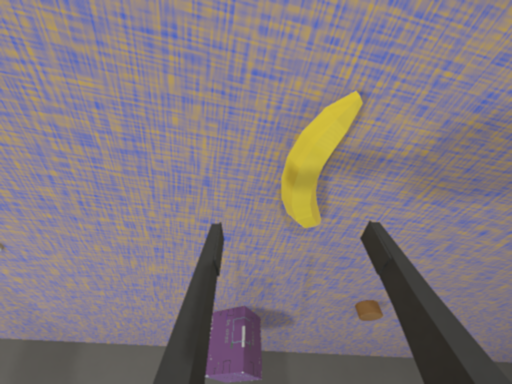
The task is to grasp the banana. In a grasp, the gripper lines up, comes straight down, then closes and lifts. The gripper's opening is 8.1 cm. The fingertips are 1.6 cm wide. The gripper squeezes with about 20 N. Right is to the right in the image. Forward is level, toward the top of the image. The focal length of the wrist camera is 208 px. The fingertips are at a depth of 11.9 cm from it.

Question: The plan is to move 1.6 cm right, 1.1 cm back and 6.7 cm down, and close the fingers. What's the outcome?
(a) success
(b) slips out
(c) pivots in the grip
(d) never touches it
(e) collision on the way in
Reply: a

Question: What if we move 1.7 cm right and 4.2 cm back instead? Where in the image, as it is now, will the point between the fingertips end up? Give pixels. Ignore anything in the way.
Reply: [310, 267]

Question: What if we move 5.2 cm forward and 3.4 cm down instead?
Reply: [296, 118]
